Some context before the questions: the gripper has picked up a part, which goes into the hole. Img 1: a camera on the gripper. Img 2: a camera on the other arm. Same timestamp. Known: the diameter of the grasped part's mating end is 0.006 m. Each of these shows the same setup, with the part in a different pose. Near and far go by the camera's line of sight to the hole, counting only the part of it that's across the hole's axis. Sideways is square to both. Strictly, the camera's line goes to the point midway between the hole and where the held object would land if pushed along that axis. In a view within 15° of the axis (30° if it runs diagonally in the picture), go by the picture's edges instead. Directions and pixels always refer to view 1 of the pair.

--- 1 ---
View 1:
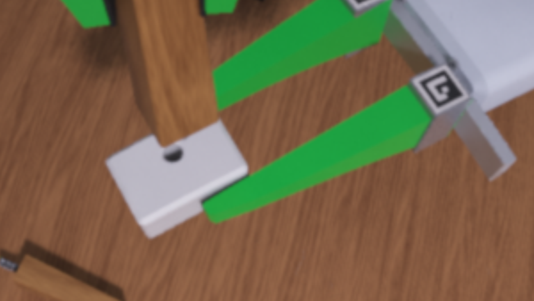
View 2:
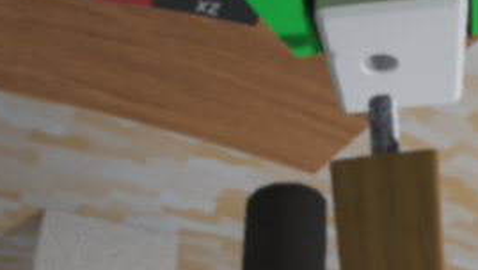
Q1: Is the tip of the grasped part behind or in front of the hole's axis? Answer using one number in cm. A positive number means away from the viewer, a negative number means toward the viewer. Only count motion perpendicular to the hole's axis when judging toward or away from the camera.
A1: 0.1

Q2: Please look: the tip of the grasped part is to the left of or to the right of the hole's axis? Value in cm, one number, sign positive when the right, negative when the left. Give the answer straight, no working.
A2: 0.5

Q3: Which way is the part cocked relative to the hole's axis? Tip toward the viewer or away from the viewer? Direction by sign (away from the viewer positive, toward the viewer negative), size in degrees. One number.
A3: 0
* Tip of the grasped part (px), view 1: (181, 133)
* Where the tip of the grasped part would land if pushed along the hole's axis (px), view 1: (184, 147)
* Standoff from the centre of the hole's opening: 1.2 cm

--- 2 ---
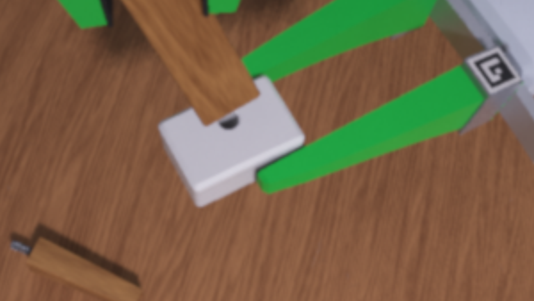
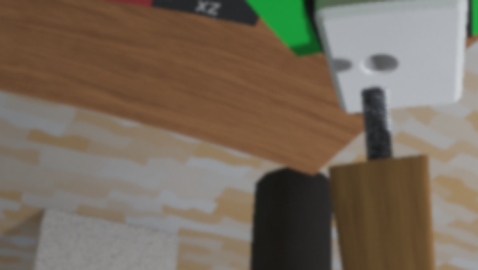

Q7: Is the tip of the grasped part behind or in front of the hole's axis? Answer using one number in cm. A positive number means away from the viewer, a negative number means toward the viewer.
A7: 0.2

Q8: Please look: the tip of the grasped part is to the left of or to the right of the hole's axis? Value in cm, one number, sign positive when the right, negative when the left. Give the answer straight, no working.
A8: 0.0

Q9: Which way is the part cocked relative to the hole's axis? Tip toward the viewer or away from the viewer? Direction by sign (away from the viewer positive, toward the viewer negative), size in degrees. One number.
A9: 7
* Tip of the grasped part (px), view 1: (229, 105)
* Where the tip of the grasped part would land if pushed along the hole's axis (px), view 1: (229, 114)
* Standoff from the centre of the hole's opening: 0.7 cm

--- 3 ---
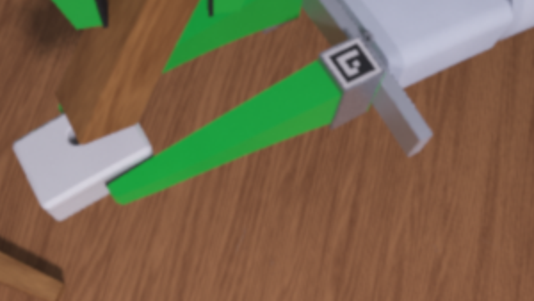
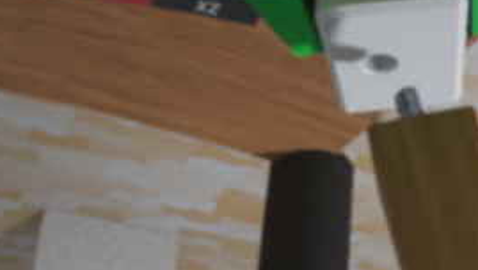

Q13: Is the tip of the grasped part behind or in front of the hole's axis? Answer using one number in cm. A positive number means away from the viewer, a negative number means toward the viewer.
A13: -0.6

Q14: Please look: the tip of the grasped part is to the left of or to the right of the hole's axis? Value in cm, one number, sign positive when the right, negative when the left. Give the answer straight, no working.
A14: 0.3
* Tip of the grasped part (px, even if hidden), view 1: (86, 130)
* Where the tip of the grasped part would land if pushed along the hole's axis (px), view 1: (93, 142)
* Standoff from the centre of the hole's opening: 1.1 cm

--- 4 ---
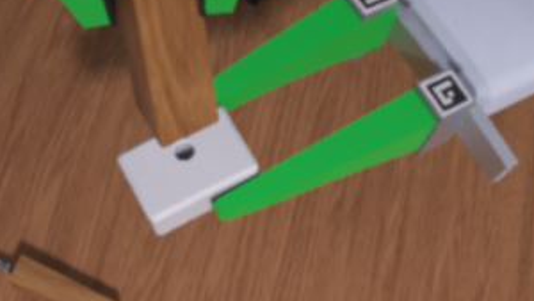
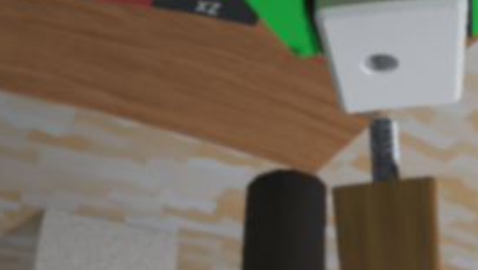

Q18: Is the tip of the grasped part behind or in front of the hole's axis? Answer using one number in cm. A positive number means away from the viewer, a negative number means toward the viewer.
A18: 0.0

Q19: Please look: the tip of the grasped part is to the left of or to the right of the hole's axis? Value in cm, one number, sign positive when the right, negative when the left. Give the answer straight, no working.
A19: 0.0

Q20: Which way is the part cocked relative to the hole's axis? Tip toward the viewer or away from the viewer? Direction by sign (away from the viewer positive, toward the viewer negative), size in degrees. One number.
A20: 0
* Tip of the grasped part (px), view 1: (181, 133)
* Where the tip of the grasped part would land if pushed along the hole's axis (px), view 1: (184, 150)
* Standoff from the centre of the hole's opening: 1.5 cm

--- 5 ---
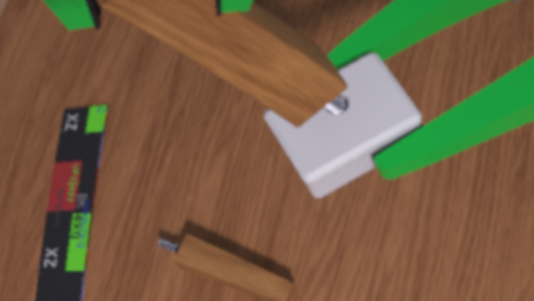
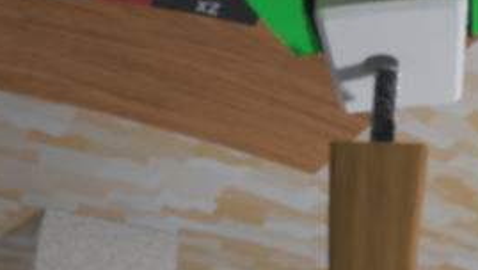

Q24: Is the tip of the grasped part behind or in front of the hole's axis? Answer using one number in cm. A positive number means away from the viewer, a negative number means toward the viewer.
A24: -0.2
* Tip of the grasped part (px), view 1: (337, 106)
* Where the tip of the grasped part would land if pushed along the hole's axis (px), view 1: (337, 107)
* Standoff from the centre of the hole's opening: 0.1 cm

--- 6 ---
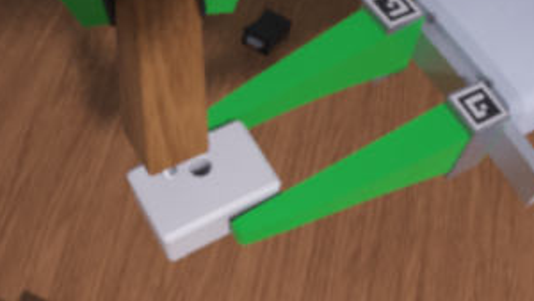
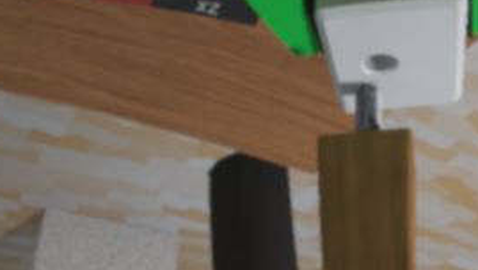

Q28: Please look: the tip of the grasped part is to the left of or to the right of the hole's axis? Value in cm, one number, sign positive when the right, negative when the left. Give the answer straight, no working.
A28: -1.0

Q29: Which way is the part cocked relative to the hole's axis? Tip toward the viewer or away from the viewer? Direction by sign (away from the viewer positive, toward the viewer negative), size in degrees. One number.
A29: -3
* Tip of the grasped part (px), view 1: (168, 170)
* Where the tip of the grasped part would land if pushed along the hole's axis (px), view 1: (168, 170)
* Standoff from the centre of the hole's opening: 0.0 cm
